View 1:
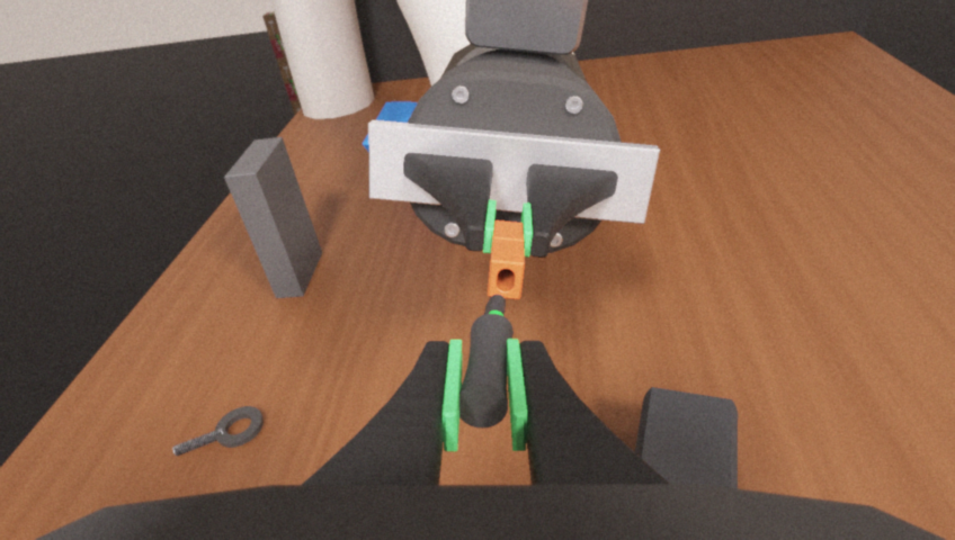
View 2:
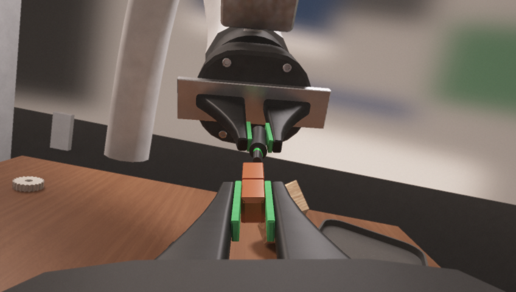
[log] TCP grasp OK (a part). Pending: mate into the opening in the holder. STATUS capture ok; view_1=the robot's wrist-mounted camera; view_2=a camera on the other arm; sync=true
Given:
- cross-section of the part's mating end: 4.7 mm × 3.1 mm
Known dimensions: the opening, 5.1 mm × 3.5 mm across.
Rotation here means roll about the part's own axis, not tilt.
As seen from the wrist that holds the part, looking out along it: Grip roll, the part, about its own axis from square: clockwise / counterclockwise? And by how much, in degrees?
clockwise, 27°

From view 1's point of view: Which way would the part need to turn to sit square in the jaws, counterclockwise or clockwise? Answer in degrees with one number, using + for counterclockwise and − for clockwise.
+27

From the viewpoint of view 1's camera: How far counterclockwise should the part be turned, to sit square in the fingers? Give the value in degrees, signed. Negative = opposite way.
+27
